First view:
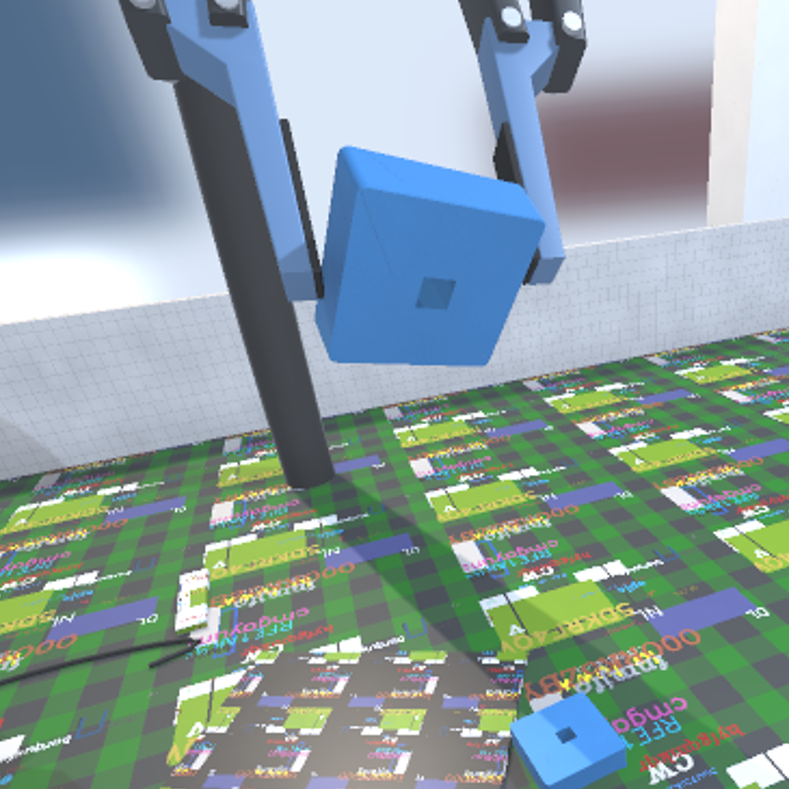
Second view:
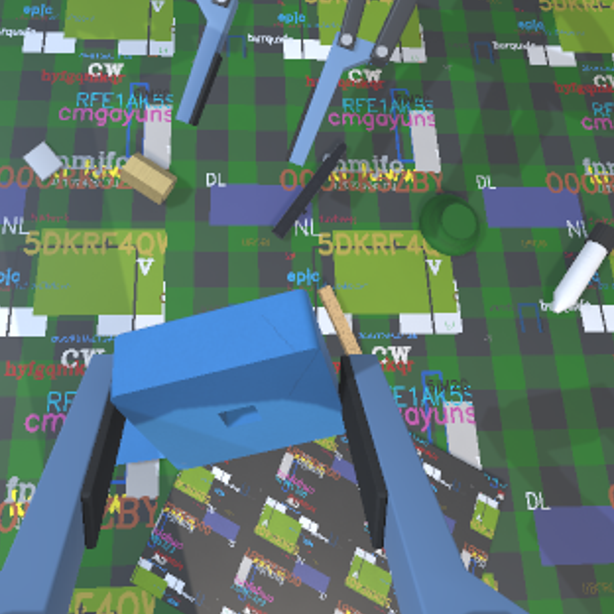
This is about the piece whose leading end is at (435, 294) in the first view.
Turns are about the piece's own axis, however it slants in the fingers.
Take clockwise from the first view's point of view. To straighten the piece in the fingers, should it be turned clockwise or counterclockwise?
counterclockwise
